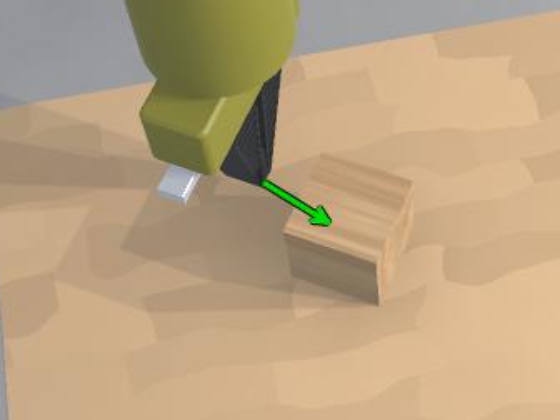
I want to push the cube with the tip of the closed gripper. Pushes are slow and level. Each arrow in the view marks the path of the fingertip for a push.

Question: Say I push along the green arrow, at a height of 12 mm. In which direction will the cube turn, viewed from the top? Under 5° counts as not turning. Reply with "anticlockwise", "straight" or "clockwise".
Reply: straight
